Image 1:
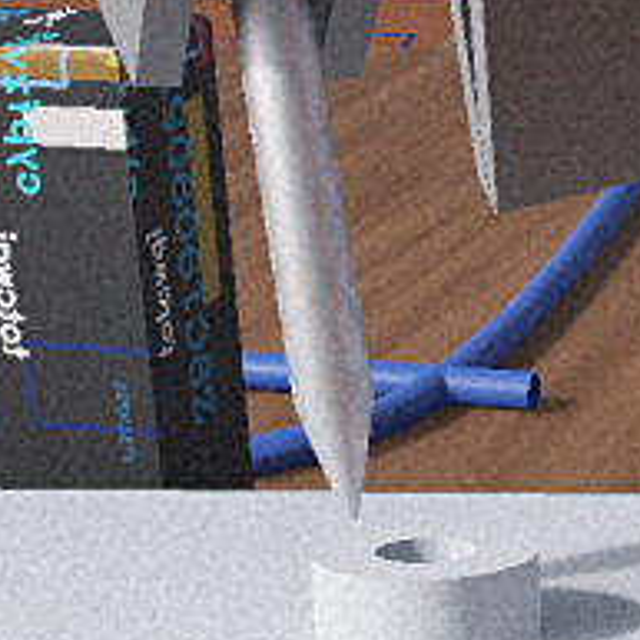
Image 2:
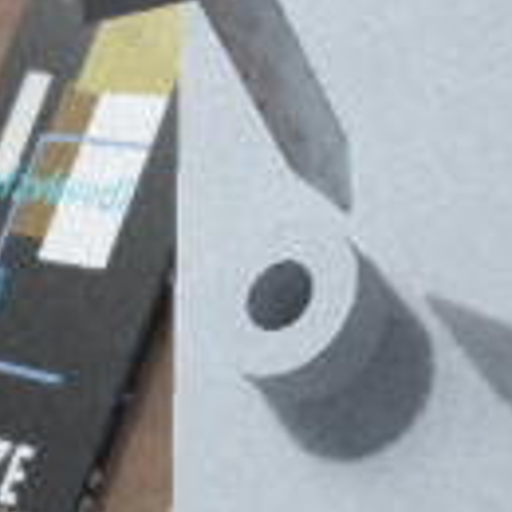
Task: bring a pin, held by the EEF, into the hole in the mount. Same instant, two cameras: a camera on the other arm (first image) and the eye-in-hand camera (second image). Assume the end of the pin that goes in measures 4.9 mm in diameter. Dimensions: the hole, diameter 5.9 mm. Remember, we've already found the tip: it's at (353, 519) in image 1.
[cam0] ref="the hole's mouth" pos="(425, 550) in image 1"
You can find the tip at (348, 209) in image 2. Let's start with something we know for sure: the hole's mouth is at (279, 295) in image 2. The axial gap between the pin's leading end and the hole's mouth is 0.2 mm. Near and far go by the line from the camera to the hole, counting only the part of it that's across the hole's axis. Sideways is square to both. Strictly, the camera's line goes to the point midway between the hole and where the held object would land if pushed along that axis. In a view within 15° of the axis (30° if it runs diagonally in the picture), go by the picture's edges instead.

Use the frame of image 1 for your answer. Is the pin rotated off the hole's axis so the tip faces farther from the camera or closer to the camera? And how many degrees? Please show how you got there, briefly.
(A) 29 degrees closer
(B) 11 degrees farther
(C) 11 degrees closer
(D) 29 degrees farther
If it were straight, the pin would be seen about 76° from end-on
It's seen about 87° from end-on
Its tail end leans 87 - 76 = 11° farther from the camera, so its tip points closer to the camera
Answer: C
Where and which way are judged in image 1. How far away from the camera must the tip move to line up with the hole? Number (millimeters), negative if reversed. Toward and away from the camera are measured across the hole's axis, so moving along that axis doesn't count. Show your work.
Image 1: tip at (353, 519), hole at (425, 550)
Image 2: tip at (348, 209), hole at (279, 295)
Let g be the gap along the axis, d the offset away from image 1's camera, and s the offset to the right in image 1
s ≈ -4.3 mm
In image 1 it looks 2.0 mm out along the axis: 0.97 g + 0.25 d = 2.0
In image 2 it looks -8.4 mm across the axis (down is positive): -0.86 d + 0.51 s = -8.4
Solving: g = 0.2 mm, d = 7.2 mm
Answer: -7.2
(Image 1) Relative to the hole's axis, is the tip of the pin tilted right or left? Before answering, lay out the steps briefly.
Tip at (353, 519)
20 mm back along its center line: (301, 193)
If it were straight, that would be at (338, 191)
The difference has a component of 37.9 px left
At about 16.72 px/mm, that's 37.9 / 16.72 = 2.3 mm
Its tail end leans asin(2.3 / 20) = 7° that way, so its tip points right
Answer: right
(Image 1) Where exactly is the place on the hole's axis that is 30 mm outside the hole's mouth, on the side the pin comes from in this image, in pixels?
(405, 29)
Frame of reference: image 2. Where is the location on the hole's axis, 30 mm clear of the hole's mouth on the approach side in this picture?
(53, 108)
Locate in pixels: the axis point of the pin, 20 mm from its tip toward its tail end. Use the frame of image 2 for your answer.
(256, 35)
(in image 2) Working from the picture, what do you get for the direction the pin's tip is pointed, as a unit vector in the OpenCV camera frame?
[0.37, 0.54, 0.76]
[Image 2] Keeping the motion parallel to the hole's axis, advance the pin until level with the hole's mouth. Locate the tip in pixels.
(349, 211)
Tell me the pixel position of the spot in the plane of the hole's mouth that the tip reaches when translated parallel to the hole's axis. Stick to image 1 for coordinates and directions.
(353, 523)
